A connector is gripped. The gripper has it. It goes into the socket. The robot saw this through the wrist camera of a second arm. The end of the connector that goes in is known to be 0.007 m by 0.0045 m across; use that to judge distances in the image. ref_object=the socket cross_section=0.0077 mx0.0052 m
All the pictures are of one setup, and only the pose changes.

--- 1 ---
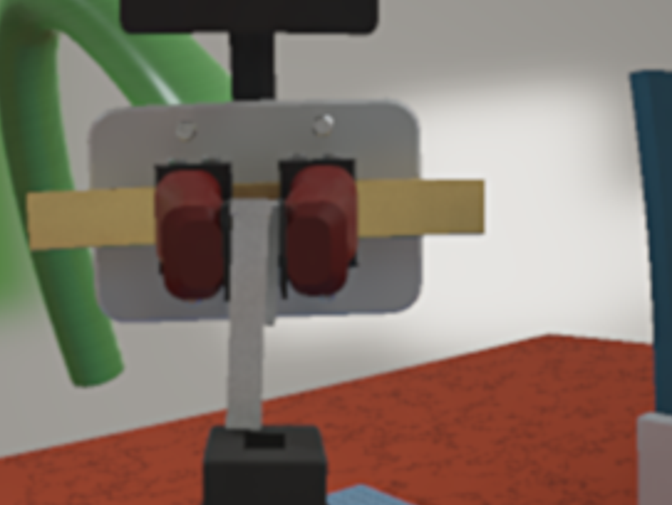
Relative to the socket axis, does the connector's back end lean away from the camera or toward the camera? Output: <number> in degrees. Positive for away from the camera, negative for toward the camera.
3
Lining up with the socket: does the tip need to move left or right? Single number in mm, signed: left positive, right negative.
-3
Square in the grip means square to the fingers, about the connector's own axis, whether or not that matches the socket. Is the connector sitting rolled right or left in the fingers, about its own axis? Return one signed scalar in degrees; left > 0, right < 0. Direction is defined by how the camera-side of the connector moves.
0
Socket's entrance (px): [264, 441]
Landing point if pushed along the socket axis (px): [243, 428]

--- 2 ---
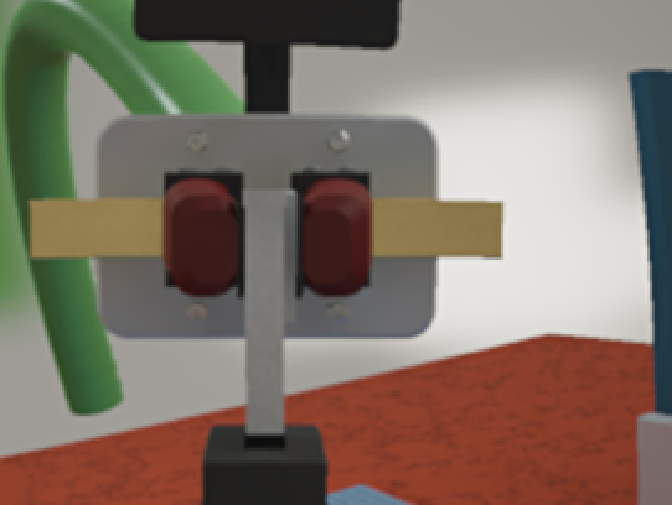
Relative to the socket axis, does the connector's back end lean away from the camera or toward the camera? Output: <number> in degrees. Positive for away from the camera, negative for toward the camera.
0
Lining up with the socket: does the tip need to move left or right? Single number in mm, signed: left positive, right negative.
0
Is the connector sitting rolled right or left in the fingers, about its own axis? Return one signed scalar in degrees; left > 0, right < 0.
0
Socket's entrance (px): [264, 441]
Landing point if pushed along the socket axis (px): [264, 441]

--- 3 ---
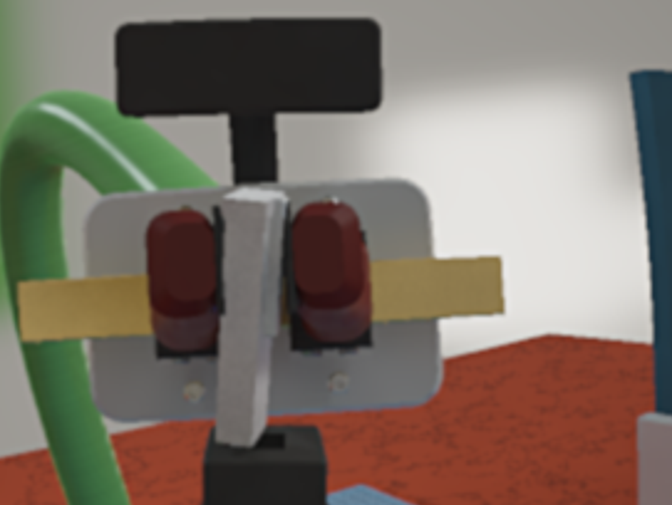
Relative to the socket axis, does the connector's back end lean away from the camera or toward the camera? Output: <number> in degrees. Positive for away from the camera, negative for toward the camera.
-9
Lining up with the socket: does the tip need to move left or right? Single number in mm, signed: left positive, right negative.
-3
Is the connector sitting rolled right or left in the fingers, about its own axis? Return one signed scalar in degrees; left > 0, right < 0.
15
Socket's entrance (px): [264, 441]
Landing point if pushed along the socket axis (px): [241, 446]

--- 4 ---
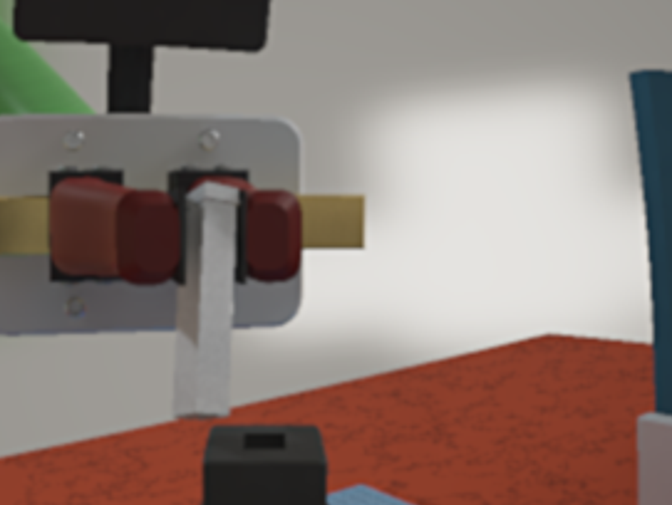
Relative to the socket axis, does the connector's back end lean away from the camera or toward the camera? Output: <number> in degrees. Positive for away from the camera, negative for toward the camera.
19
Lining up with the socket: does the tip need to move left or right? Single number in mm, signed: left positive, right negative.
-8
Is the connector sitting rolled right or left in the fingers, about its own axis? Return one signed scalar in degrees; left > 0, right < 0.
-18
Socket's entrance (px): [264, 441]
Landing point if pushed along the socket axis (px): [200, 439]

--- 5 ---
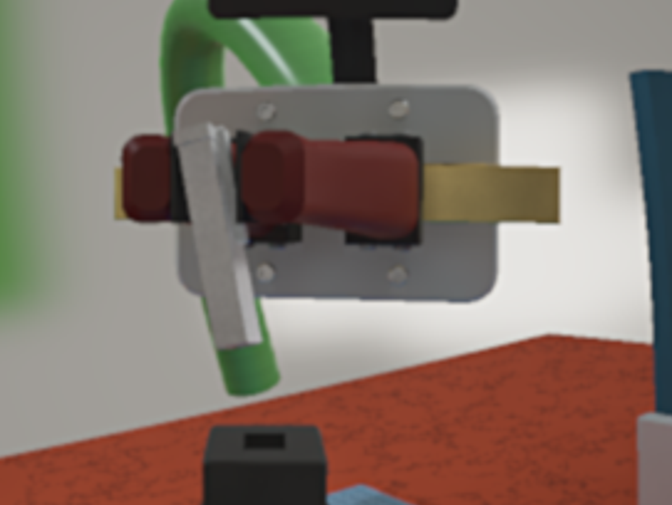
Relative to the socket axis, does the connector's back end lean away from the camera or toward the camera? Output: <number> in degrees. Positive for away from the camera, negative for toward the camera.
12
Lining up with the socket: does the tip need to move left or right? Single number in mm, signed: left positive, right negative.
-3
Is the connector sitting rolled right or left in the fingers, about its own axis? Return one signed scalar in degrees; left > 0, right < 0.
1
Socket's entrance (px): [264, 441]
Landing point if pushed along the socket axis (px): [239, 425]

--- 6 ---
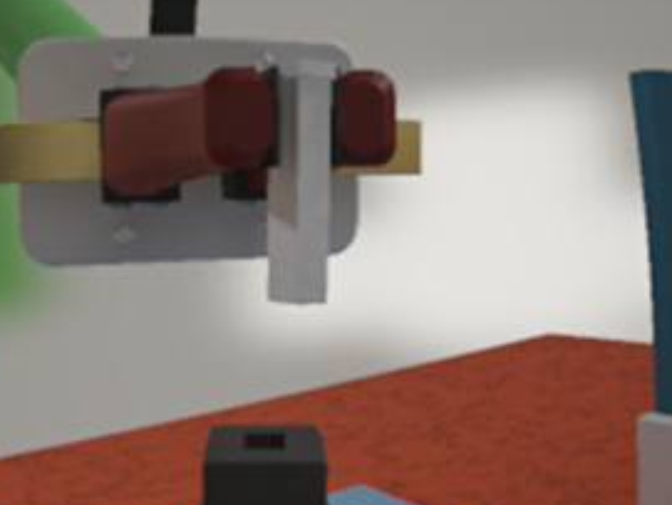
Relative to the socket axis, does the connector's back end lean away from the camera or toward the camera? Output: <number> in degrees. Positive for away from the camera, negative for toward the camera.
2
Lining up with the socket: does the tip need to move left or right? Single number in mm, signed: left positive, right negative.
4
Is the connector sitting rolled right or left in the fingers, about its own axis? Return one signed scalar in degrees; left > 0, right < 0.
-18
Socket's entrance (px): [264, 441]
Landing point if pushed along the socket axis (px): [295, 438]

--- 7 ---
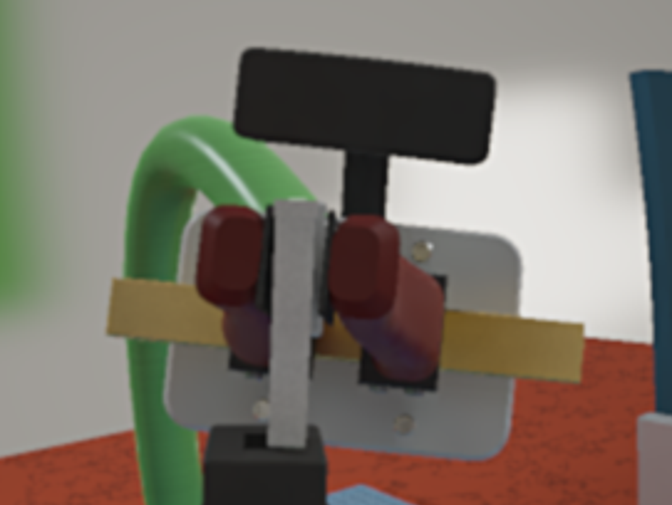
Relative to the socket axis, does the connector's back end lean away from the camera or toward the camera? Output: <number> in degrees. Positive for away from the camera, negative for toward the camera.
-1
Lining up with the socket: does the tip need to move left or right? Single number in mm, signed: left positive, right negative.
3
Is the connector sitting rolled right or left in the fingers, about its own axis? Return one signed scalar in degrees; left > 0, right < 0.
-8
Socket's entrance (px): [264, 441]
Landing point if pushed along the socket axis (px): [286, 443]

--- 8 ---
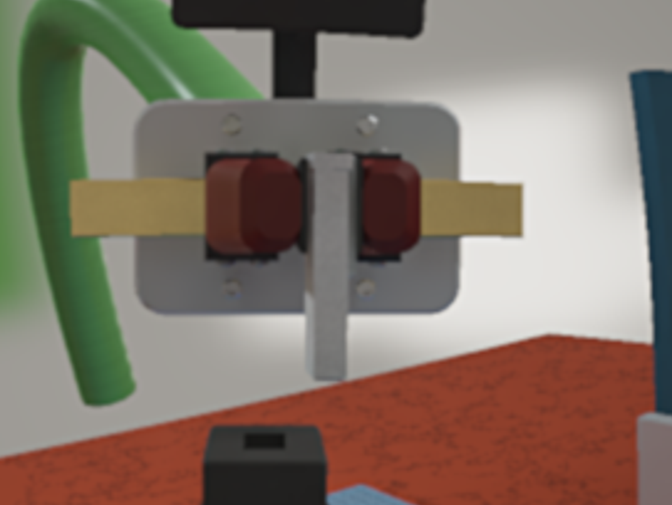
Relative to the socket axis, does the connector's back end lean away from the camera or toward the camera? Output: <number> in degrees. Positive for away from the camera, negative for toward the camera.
0
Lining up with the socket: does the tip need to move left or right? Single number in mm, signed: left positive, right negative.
8
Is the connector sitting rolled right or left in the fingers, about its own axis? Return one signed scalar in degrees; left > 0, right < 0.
-6
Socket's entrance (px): [264, 441]
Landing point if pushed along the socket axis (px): [324, 422]
